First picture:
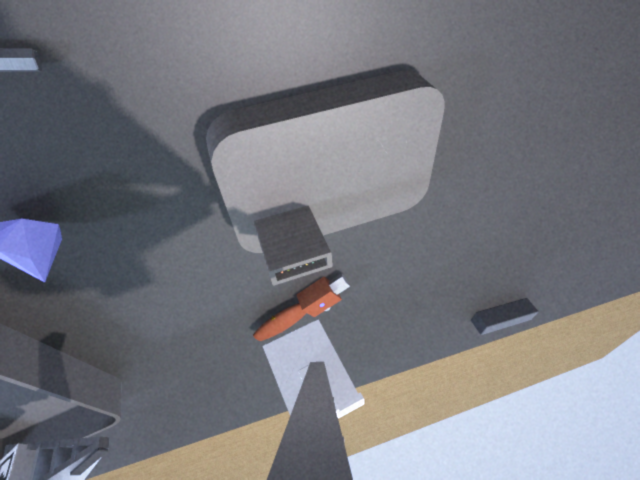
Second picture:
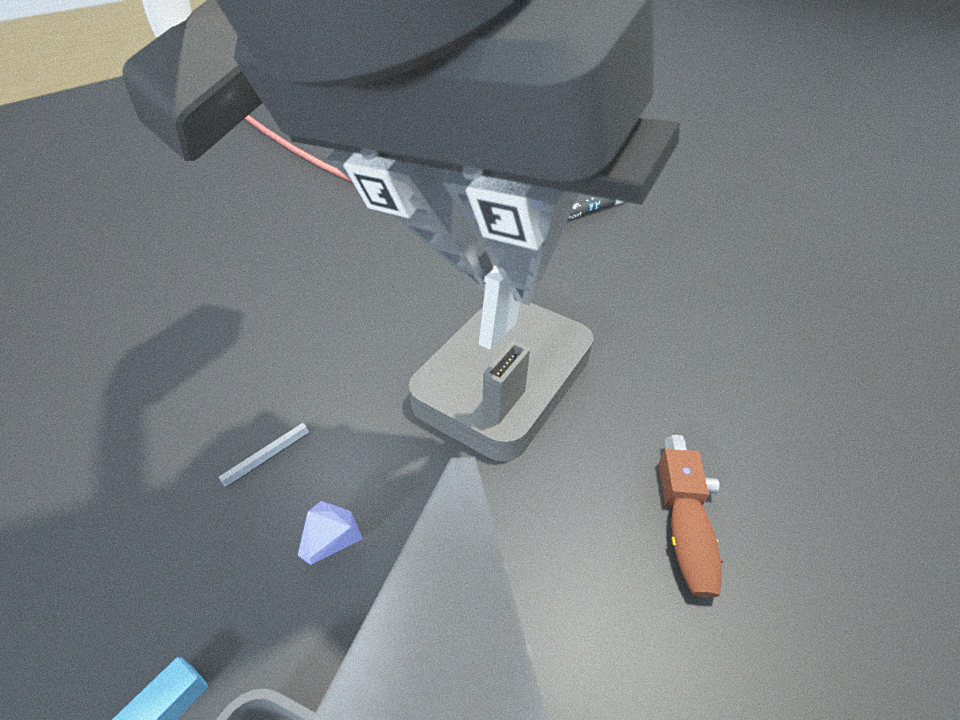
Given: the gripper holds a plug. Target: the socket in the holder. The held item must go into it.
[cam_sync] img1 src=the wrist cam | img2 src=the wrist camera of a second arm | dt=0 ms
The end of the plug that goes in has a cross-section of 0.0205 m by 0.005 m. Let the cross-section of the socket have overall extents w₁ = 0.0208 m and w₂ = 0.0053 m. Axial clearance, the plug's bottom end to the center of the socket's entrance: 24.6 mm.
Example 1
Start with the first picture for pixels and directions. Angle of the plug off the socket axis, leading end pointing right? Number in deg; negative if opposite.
-7
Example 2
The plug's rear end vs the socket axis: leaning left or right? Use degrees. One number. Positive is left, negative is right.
-7
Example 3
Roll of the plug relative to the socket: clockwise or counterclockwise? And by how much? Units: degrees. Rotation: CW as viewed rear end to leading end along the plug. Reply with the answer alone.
Counterclockwise, 2 deg
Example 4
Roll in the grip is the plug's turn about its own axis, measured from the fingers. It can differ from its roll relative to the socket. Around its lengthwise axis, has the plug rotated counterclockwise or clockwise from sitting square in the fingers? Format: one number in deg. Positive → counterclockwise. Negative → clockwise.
4
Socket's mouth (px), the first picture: (301,269)
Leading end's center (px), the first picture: (291,335)
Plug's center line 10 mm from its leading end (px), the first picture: (303,360)
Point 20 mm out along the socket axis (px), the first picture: (318,311)
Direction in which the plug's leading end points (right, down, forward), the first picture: [-0.43, -0.67, 0.60]
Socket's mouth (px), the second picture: (507,360)
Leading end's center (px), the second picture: (498,334)
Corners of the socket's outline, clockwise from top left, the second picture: (514,344), (524,349), (500,377), (489,372)
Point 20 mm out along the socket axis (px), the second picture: (510,325)
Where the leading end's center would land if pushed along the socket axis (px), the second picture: (495,377)
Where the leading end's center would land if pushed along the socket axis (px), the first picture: (274,279)
